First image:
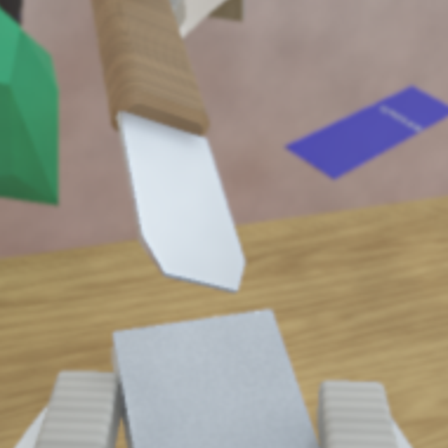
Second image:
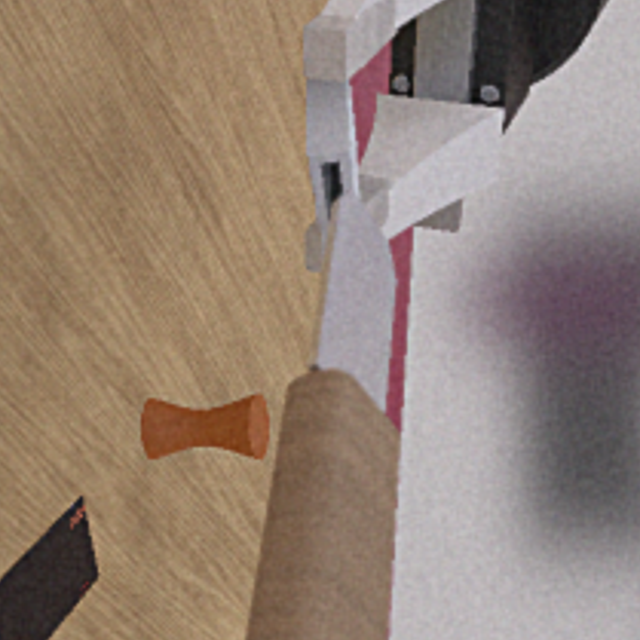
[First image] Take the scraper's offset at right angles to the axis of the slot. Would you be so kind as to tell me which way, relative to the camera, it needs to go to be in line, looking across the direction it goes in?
Away from the camera
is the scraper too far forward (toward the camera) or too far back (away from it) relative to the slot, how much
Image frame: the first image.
too far forward, 6 mm
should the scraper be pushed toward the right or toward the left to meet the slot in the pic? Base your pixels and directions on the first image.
toward the left
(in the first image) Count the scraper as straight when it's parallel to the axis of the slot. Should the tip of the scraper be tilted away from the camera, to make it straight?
Yes
